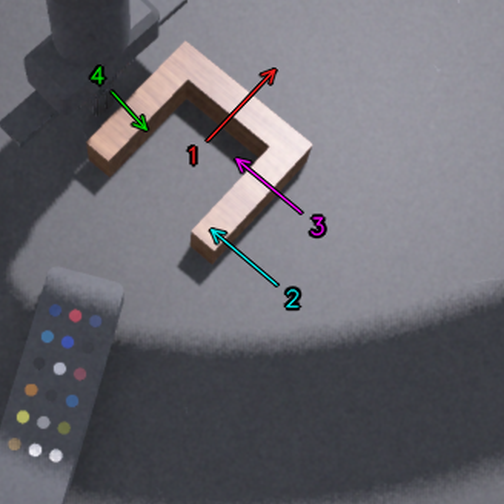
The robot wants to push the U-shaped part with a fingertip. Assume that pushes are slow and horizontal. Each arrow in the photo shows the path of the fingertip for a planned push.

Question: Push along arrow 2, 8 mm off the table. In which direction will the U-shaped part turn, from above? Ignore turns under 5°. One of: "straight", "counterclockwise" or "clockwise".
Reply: clockwise
